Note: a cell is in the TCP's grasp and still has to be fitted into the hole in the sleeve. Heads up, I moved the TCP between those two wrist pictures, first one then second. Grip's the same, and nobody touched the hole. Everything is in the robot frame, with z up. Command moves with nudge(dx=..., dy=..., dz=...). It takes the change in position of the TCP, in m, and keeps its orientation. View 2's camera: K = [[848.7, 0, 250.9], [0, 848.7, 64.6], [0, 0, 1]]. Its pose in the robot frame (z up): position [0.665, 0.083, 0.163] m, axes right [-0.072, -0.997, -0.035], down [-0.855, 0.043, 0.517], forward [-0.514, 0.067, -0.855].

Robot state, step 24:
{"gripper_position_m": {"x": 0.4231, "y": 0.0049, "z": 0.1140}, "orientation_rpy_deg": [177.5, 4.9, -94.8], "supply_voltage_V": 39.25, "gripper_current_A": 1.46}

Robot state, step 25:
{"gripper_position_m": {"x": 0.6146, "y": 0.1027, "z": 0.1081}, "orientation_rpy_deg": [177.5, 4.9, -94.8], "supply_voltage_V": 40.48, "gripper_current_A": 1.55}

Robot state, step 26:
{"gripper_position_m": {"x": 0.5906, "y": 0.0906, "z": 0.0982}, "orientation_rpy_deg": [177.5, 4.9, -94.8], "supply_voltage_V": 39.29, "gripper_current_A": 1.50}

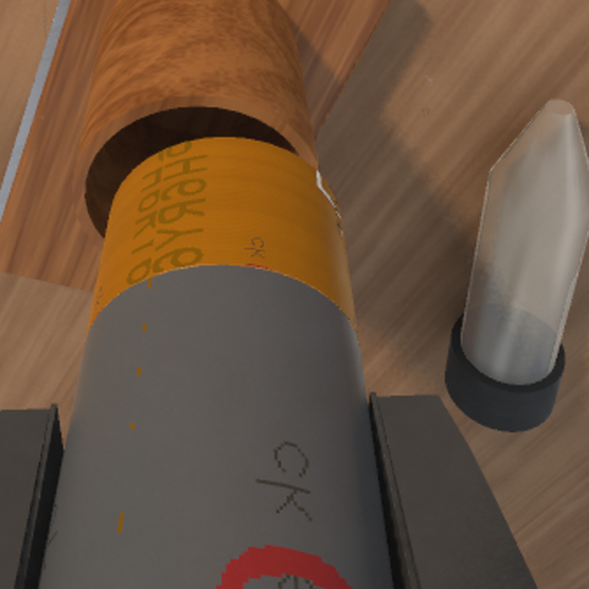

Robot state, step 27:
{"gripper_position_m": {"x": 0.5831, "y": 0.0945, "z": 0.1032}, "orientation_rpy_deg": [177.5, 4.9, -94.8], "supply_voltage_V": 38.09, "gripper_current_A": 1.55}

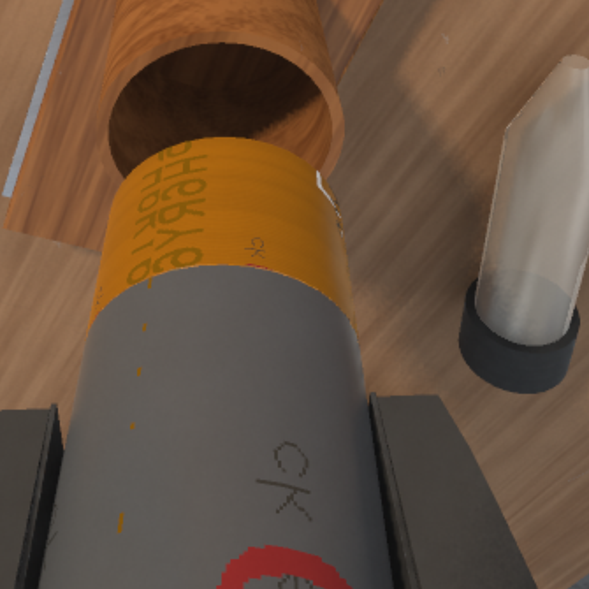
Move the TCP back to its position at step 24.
nudge(dx=-0.1600, dy=-0.0896, dz=0.0108)
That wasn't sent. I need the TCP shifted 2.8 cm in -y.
nudge(dx=0.0000, dy=-0.0280, dz=0.0000)
